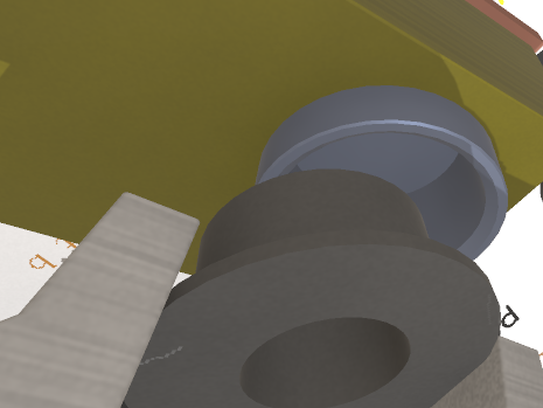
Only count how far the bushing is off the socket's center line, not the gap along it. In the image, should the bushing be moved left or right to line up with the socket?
Right
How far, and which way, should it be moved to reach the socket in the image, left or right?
11 mm right
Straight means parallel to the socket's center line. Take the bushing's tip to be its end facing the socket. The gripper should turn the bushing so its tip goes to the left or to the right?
So the tip goes to the right.
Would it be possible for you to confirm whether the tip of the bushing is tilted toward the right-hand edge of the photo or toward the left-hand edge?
It is tilted toward the left-hand edge.
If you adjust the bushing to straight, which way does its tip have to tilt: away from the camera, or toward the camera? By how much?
Toward the camera, 2 degrees
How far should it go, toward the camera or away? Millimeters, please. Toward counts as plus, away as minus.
-7 mm
